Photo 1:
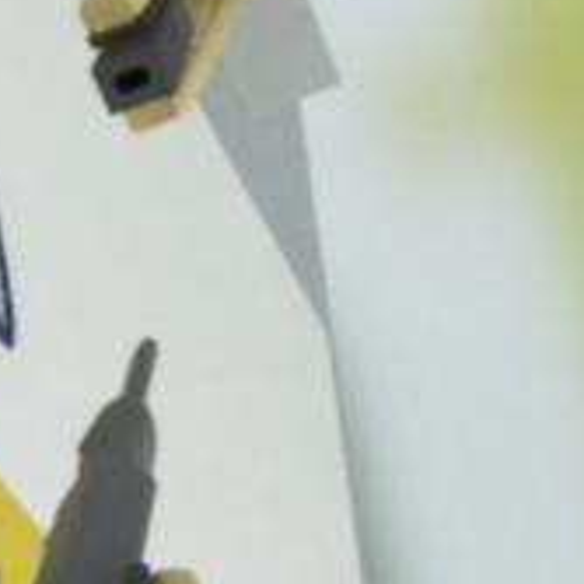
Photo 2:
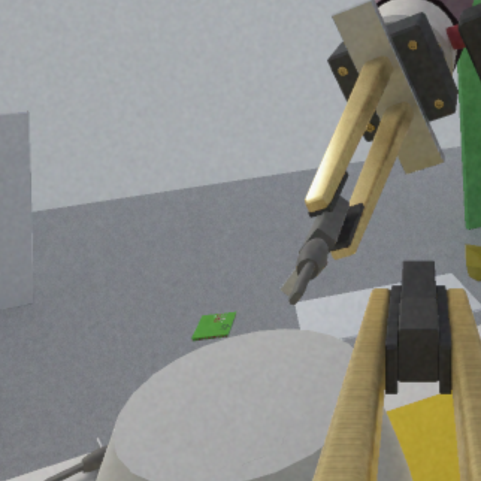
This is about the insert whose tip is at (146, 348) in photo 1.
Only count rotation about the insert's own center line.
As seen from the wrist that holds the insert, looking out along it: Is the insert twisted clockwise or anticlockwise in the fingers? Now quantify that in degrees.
clockwise, 30 degrees
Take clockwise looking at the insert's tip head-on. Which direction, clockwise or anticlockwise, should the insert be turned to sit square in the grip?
clockwise
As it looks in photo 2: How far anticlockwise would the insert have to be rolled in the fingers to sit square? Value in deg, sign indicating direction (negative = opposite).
-30
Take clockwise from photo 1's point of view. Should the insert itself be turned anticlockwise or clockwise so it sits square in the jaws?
anticlockwise
